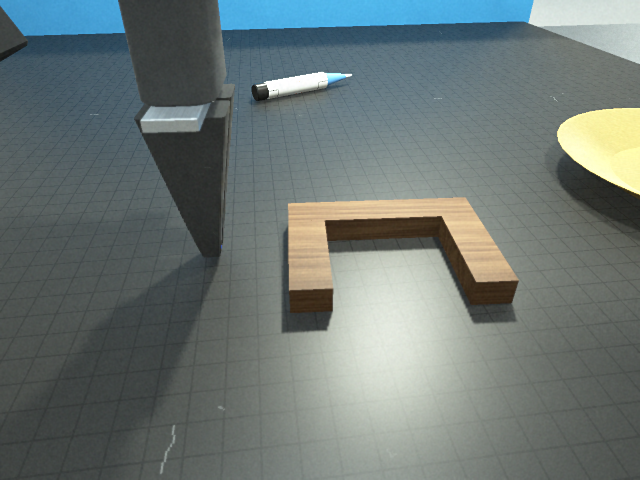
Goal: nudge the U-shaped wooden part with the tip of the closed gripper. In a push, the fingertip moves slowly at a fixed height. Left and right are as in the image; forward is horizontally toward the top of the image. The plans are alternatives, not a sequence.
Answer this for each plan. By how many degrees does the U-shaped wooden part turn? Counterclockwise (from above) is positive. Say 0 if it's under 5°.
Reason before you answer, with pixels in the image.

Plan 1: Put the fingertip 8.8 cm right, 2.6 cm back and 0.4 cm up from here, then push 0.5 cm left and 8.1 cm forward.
Center of mass: (385, 239)
Path: (360, 270) to (345, 199)
Looking along the push, its line passes 2.0 cm left of the center of mass.
Pushing on the left turns it clockwise.
Answer: -23

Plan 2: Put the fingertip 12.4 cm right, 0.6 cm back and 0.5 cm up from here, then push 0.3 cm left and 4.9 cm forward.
Center of mass: (385, 239)
Path: (419, 248) to (402, 206)
Looking along the push, its line passes 1.8 cm right of the center of mass.
Pushing on the right turns it counterclockwise.
Answer: 17

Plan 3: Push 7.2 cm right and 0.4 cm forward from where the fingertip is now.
Center of mass: (385, 239)
Path: (213, 249) to (331, 245)
Looking along the push, its line passes 0.1 cm left of the center of mass.
That leaves almost no lever to turn it.
Answer: 0

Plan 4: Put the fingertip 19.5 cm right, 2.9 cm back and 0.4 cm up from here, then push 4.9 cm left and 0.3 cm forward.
Center of mass: (385, 239)
Path: (554, 273) to (465, 269)
Looking along the push, its line passes 2.9 cm left of the center of mass.
Pushing on the left turns it clockwise.
Answer: -6

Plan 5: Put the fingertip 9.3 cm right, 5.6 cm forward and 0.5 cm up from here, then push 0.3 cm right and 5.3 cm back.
Center of mass: (385, 239)
Path: (360, 196) to (371, 239)
Looking along the push, its line passes 0.9 cm right of the center of mass.
Pushing on the right turns it counterclockwise.
Answer: 9

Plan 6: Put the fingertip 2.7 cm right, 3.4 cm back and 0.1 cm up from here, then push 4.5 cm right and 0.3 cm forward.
Center of mass: (385, 239)
Path: (251, 283) to (333, 280)
Looking along the push, its line passes 3.4 cm right of the center of mass.
Pushing on the right turns it counterclockwise.
Answer: 8
